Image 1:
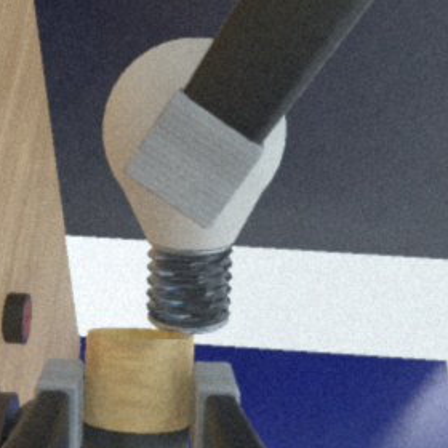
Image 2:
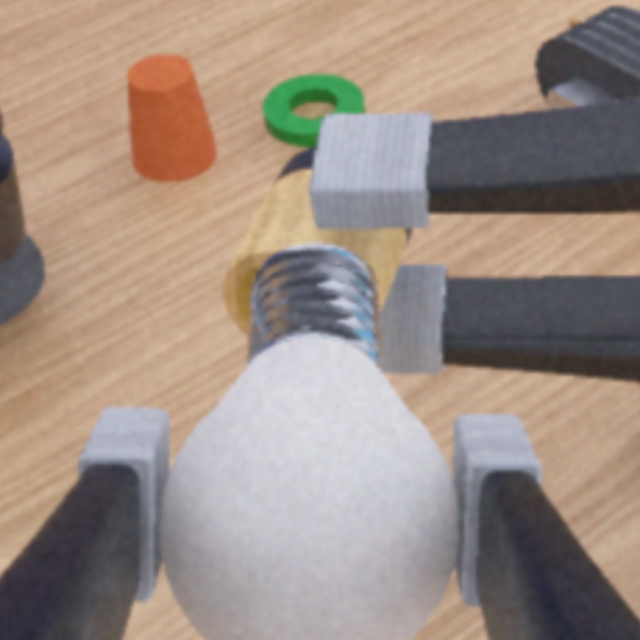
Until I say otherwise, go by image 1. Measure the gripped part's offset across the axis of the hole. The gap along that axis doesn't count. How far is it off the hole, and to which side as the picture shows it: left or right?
9.4 mm to the right
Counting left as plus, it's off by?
-9.4 mm
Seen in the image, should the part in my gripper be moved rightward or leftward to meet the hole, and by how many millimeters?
Leftward, 9.4 mm
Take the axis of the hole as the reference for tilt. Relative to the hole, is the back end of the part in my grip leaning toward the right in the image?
No
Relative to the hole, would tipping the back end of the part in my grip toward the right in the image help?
Yes
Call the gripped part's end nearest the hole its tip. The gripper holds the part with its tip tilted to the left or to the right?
The tip is tilted to the right.
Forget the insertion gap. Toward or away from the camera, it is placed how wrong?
Too much toward the camera
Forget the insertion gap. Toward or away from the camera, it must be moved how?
Away from the camera
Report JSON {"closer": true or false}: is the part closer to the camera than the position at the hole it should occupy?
{"closer": true}
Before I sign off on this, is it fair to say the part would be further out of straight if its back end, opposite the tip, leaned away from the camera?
No
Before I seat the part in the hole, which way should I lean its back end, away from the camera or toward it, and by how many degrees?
Away from the camera, by 17 degrees.
